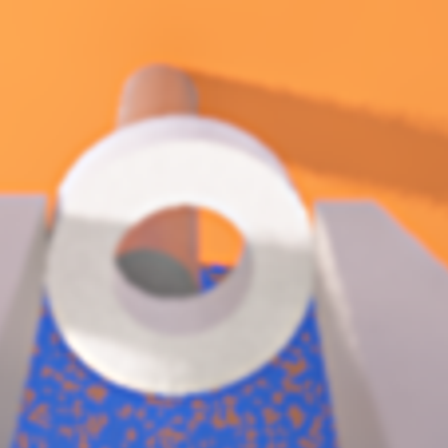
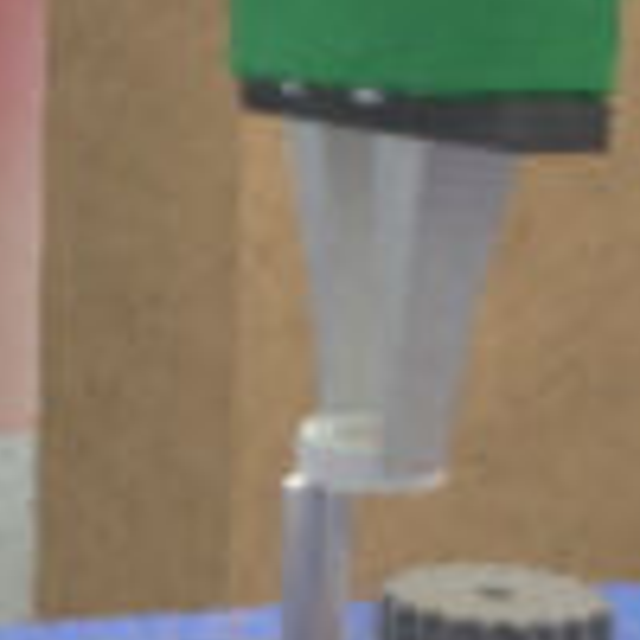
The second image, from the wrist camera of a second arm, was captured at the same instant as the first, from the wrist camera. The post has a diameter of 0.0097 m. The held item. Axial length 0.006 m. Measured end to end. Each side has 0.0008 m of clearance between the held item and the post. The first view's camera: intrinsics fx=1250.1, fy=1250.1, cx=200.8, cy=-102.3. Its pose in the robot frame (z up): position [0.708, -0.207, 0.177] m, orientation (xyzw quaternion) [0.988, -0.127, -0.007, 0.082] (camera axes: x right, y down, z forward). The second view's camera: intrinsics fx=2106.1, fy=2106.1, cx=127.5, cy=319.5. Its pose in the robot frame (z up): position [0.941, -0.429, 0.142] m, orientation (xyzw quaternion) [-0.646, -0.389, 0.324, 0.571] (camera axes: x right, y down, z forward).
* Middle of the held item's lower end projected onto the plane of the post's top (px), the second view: (369, 485)
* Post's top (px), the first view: (143, 301)
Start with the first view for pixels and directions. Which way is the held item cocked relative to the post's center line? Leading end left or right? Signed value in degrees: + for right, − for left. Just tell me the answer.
-5.1
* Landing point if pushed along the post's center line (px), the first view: (177, 227)
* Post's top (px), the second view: (319, 482)
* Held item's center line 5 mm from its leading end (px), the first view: (181, 265)
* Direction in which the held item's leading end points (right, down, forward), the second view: [-0.03, 0.97, 0.23]
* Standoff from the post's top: 2 mm
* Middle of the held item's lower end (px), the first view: (176, 237)
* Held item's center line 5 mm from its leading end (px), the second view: (371, 439)
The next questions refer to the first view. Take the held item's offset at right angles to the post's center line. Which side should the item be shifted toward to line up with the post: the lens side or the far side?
the far side
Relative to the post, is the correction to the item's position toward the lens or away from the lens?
Away from the lens
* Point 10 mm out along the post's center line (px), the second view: (321, 415)
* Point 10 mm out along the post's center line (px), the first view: (138, 363)
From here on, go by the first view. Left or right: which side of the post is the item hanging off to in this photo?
right
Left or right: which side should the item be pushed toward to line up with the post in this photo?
left
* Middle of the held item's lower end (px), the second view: (370, 472)
